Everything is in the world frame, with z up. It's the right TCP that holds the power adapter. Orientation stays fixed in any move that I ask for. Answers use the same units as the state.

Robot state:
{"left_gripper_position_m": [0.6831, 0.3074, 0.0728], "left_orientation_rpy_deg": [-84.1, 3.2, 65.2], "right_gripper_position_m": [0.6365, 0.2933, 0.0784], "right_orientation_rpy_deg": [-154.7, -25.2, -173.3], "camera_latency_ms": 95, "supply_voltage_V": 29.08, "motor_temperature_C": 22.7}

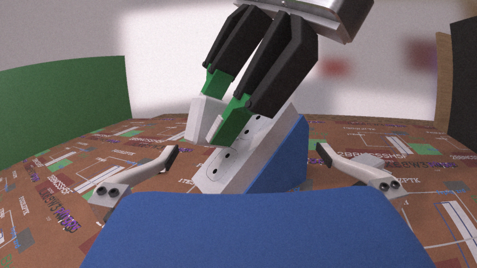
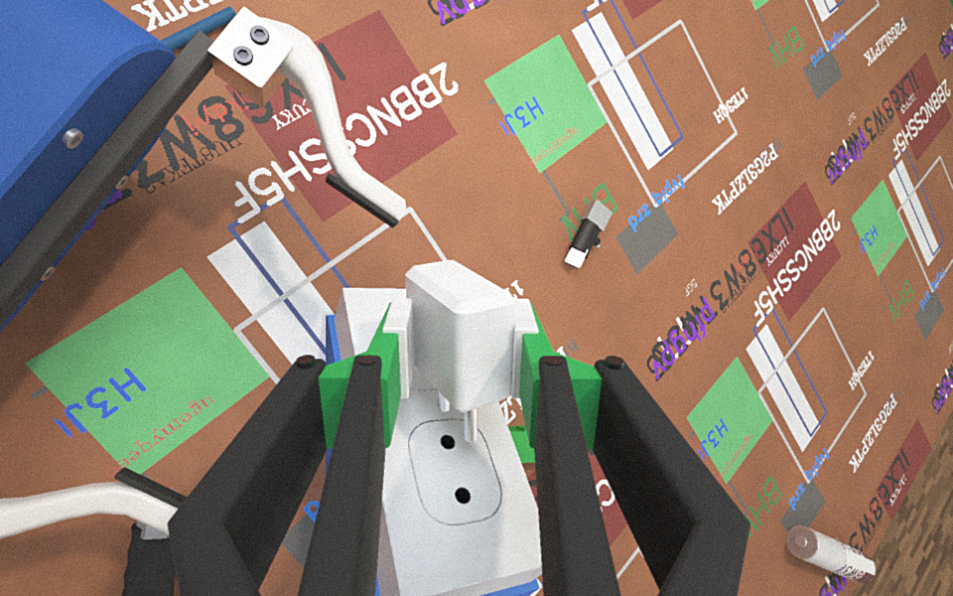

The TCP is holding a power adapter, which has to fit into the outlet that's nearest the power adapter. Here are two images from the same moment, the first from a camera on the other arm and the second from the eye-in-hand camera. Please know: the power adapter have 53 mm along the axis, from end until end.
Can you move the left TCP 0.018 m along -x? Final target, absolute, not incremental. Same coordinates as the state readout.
[0.6651, 0.3074, 0.0728]

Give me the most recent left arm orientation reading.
[-84.1, 3.2, 65.2]
